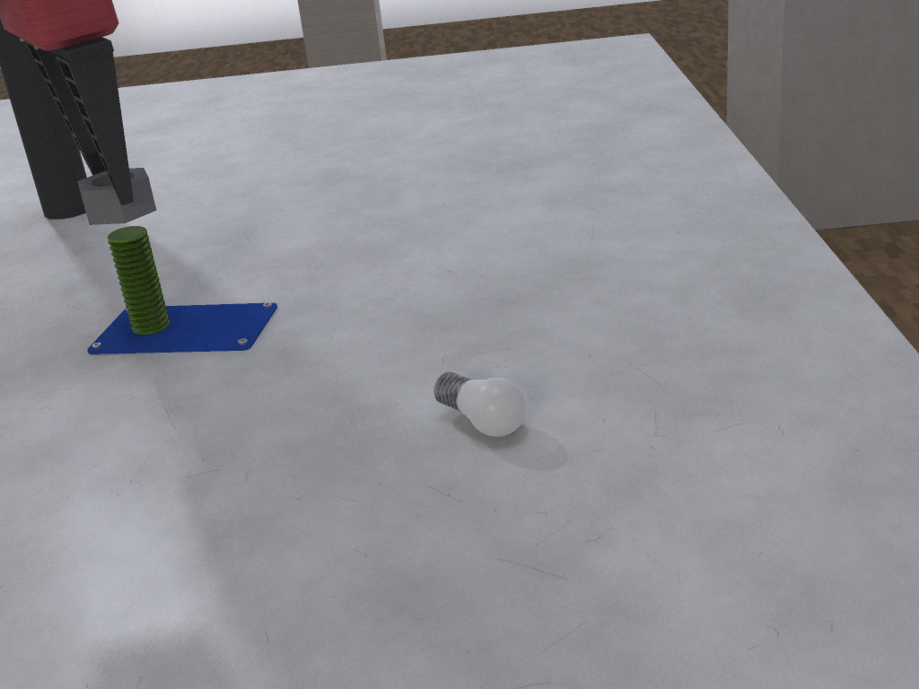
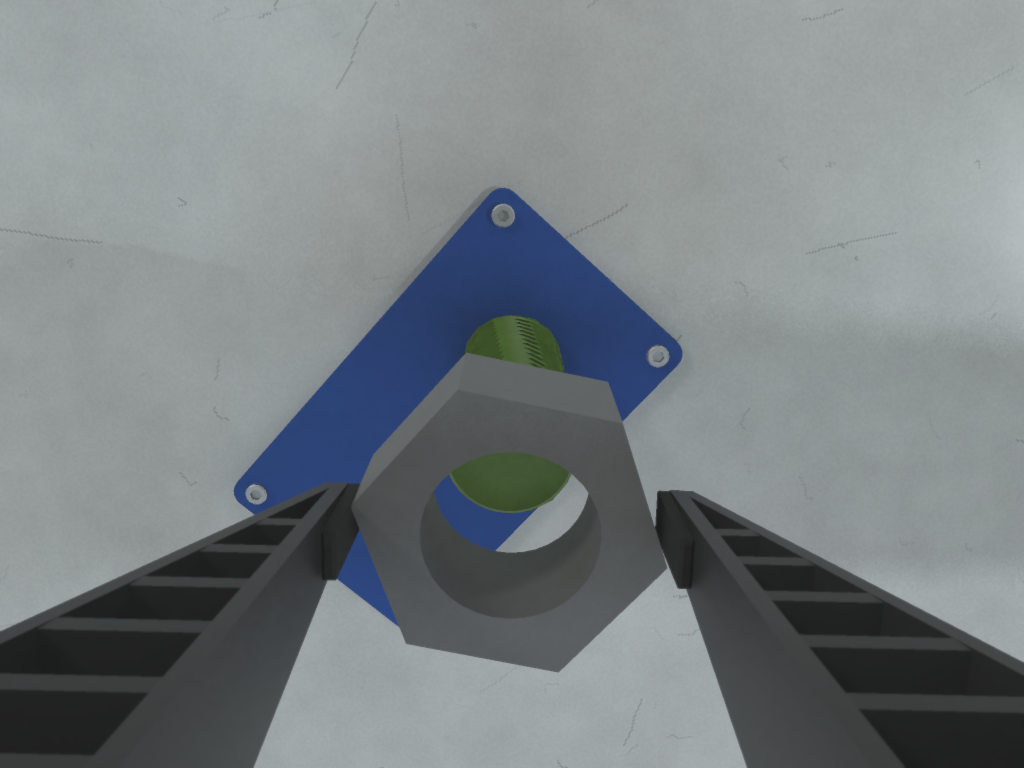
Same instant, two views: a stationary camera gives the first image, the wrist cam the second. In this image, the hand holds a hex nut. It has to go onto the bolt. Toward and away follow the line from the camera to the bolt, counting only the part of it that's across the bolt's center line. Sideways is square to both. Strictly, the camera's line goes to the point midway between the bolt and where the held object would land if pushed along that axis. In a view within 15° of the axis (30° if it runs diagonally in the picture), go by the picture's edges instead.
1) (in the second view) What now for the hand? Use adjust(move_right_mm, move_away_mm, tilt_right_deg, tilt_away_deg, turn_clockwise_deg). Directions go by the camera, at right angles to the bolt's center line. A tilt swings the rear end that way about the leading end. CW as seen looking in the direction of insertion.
adjust(-0.3, 0.0, 0, 0, 0)
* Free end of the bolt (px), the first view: (126, 232)
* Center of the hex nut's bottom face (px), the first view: (121, 212)
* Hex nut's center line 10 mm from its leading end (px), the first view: (117, 196)
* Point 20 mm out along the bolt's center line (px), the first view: (118, 200)
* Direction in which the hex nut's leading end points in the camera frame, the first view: [0.10, 0.89, 0.45]
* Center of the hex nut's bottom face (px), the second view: (511, 481)
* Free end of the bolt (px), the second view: (510, 453)
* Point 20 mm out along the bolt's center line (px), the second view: (509, 499)
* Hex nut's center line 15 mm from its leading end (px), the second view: (510, 521)
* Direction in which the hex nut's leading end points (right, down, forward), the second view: [0.00, -0.27, 0.96]
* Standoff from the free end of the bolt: 12.8 mm
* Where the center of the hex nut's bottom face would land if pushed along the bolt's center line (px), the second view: (512, 452)
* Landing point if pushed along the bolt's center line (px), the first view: (126, 232)
